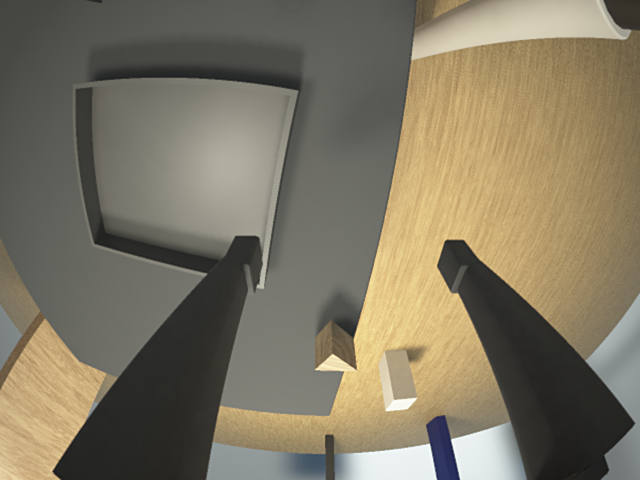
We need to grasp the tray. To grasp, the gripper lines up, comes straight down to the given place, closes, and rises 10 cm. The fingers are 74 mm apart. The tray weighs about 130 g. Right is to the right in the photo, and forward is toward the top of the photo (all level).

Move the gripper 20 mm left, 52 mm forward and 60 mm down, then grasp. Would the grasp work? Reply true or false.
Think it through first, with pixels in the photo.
Open fingertips: (239, 108) and (376, 109)
Their height above the table: 39 mm
Way in: clear.
Between the pads: nothing. They close 16 mm short of it.
Answer: false
